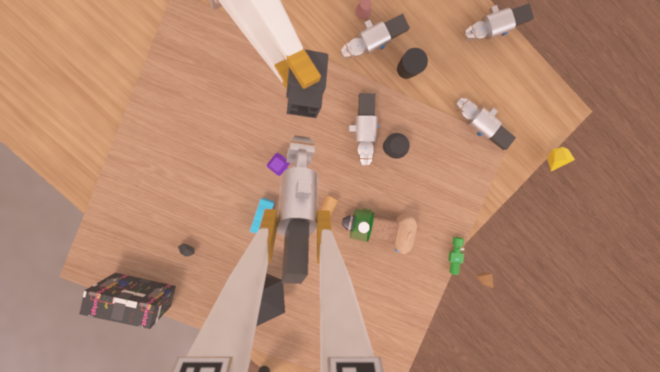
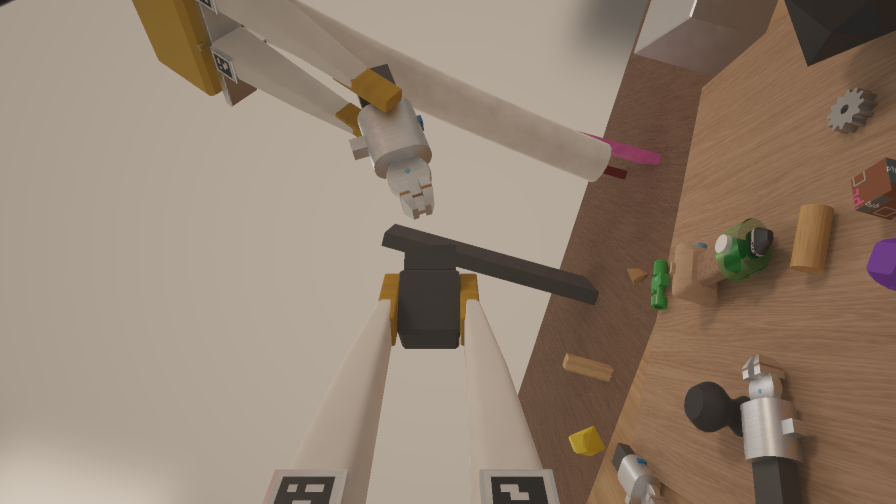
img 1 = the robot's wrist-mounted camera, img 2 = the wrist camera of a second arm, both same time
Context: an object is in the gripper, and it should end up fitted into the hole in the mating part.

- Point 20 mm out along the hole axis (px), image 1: (300, 138)
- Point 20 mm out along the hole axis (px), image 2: (432, 217)
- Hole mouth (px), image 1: (303, 111)
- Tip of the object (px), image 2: (422, 212)
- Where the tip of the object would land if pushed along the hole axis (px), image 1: (303, 108)
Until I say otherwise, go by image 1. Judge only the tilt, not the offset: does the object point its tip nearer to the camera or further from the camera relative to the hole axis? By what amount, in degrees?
19° further
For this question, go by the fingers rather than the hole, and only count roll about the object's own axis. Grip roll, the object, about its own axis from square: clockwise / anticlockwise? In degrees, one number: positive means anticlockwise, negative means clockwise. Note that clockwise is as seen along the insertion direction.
-11
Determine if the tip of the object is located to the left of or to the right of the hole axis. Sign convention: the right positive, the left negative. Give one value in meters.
0.000
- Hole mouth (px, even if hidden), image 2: (431, 255)
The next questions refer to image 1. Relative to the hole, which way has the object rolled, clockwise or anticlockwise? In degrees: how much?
2° clockwise
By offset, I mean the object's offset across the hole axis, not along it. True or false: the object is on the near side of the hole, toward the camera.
True
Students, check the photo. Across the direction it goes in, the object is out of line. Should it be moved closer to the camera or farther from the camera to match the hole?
Farther
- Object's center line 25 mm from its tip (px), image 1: (299, 171)
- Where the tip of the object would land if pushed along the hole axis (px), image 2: (421, 255)
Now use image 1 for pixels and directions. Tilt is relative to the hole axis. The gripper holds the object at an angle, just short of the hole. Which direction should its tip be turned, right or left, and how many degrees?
Right, 2 degrees
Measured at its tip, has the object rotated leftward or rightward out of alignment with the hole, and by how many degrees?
Leftward, 2°
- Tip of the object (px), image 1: (300, 140)
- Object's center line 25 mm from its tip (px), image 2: (406, 171)
